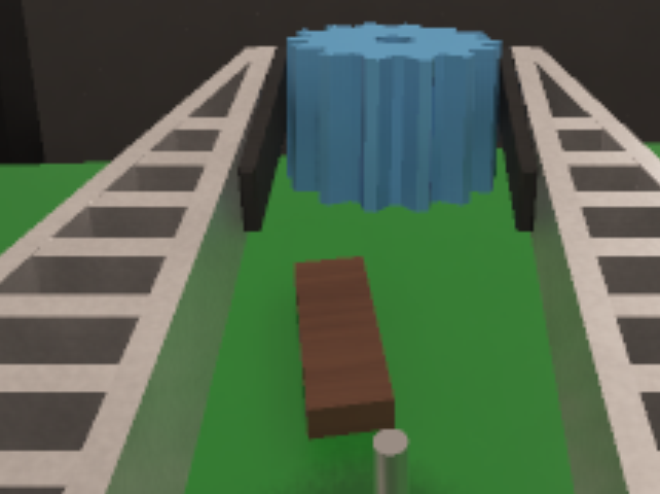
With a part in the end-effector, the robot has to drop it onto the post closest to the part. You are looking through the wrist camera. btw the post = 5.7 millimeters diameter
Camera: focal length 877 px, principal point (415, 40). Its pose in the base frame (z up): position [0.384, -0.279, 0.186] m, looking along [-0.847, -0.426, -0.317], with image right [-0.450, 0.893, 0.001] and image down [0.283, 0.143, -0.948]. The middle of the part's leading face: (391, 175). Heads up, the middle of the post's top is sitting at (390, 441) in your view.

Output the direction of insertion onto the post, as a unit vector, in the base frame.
[0.00, 0.00, -1.00]

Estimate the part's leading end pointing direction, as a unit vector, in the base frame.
[0.15, 0.05, -0.99]

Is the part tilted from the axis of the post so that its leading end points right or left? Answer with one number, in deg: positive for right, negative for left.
-2

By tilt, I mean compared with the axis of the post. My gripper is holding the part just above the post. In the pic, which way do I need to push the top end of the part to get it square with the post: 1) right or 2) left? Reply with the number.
2

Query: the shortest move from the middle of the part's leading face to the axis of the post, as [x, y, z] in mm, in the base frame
[7.6, 3.4, 0.0]

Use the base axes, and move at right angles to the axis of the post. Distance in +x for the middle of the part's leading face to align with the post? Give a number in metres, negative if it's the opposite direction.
0.0076

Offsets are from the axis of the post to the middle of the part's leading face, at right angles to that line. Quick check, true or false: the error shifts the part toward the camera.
False

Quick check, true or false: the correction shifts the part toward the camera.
True

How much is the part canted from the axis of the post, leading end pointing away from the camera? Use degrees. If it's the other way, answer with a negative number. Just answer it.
-9

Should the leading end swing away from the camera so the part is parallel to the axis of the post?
Yes

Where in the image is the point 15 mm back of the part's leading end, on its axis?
(393, 79)

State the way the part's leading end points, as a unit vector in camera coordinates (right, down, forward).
[-0.03, 0.99, 0.17]

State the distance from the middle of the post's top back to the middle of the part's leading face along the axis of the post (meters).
0.0432

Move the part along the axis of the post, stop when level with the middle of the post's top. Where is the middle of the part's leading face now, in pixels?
(393, 404)

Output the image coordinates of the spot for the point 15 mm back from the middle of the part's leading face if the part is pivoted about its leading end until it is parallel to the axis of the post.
(390, 84)
